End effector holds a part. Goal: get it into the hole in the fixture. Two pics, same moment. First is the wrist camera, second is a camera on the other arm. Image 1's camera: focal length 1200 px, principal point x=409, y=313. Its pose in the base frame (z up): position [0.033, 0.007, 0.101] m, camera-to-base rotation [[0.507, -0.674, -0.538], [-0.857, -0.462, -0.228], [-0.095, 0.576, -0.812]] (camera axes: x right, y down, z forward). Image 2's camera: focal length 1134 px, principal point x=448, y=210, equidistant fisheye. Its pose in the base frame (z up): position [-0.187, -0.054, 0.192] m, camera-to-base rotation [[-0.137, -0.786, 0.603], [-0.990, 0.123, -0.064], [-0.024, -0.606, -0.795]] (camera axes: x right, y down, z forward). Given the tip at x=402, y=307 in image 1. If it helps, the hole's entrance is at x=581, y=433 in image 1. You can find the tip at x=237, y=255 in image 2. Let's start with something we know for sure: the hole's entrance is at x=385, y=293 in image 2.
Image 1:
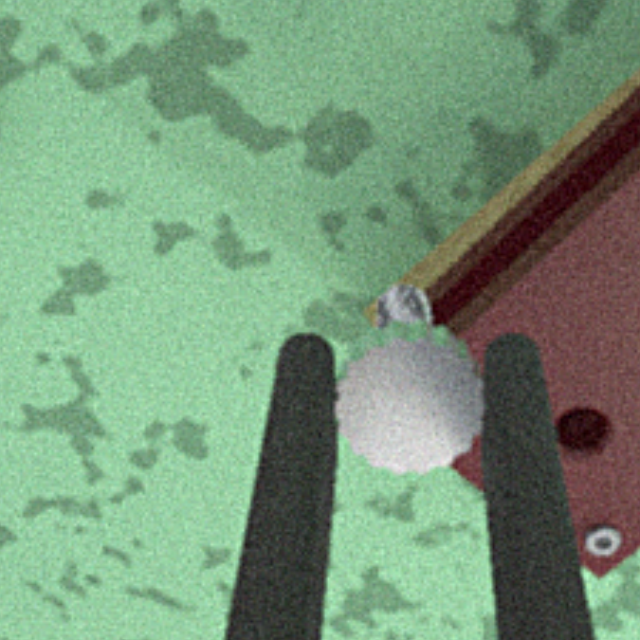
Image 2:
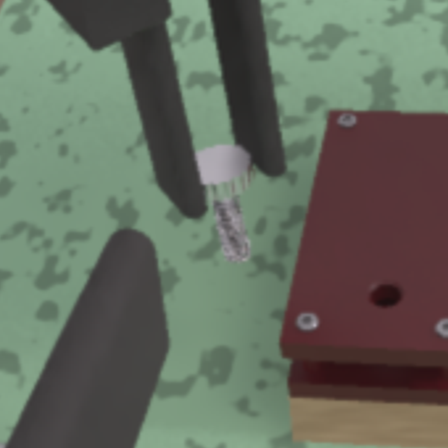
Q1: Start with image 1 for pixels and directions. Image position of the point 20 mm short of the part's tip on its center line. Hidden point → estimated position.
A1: x=408, y=385
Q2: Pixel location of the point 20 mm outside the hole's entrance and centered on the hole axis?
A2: x=603, y=534
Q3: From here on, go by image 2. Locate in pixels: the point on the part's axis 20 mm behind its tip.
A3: x=221, y=182
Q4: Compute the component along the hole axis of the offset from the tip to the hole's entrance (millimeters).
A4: 9 mm
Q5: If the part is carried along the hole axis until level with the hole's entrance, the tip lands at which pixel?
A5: x=243, y=281
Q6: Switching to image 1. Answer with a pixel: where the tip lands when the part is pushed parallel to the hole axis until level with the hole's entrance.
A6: x=403, y=272
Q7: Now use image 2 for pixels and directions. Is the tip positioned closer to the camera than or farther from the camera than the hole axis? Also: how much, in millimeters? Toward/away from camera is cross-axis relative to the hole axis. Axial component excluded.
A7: Farther, 10 mm
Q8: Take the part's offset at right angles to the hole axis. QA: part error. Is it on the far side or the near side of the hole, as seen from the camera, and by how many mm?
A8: Far side, 10 mm
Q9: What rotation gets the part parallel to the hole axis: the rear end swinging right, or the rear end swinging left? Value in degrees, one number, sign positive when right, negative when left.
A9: 1
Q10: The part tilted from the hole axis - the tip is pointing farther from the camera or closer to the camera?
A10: Closer
